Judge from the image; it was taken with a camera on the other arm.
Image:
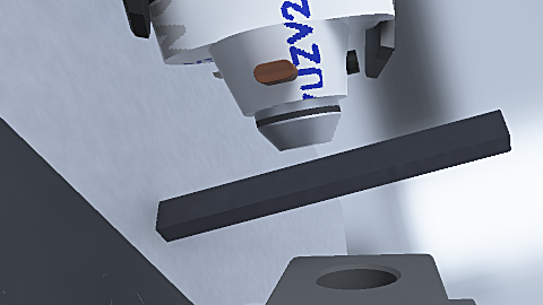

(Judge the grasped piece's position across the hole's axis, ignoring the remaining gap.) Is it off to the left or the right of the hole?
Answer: left
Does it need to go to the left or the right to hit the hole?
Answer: right
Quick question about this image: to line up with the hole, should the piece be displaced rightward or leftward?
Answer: It should be displaced rightward.
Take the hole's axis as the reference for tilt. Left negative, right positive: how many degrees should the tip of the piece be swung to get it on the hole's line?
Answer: -10°
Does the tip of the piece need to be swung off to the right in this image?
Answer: No.
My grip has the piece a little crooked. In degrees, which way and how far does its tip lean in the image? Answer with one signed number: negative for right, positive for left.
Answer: -10°
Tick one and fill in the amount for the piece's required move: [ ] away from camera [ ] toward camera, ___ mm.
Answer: Toward camera, 5.6 mm
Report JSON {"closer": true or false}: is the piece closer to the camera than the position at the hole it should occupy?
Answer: {"closer": false}
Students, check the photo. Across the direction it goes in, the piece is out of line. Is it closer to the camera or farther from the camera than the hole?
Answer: Farther
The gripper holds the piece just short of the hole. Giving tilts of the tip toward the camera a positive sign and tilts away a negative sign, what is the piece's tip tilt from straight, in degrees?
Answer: +4°
